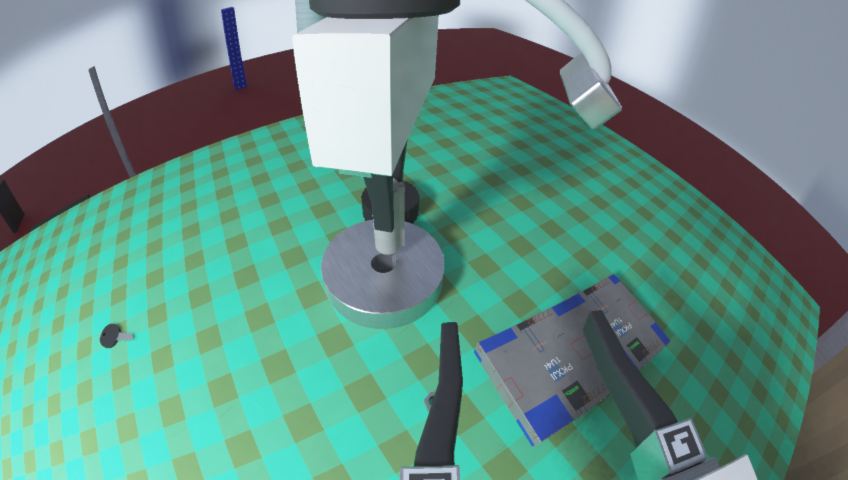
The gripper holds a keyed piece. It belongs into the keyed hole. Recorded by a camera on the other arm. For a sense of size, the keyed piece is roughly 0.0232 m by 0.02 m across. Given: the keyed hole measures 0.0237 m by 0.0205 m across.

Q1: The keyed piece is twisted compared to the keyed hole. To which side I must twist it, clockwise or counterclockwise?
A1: Counterclockwise

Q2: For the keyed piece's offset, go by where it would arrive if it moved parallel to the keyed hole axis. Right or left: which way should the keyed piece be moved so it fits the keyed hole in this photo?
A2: left

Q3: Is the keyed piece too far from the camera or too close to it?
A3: Too far from the camera, by 10.3 mm.

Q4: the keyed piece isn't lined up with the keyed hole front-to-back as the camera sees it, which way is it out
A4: back, away from the camera

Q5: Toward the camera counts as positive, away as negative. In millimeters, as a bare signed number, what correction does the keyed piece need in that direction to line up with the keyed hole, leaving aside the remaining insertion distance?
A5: 10.3
